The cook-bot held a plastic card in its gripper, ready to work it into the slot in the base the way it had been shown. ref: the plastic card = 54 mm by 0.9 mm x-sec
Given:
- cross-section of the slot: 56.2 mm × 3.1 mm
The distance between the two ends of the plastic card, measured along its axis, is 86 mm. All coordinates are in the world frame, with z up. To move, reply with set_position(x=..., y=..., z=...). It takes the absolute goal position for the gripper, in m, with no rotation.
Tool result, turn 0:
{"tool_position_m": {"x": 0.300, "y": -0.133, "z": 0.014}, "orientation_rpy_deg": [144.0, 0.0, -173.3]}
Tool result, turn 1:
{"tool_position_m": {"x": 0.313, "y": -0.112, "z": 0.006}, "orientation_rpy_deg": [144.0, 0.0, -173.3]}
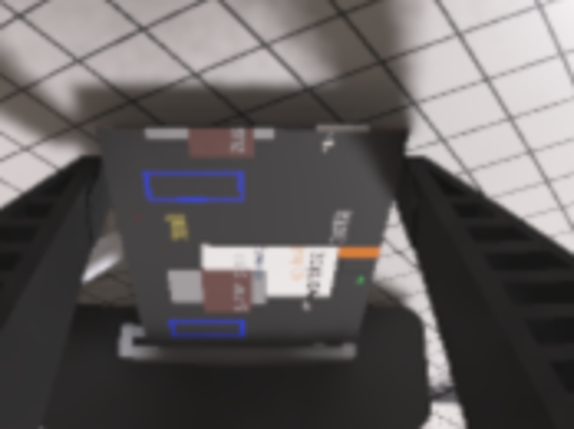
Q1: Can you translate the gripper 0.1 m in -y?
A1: set_position(x=0.313, y=-0.212, z=0.006)
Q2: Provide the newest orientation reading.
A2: [144.0, 0.0, -173.3]
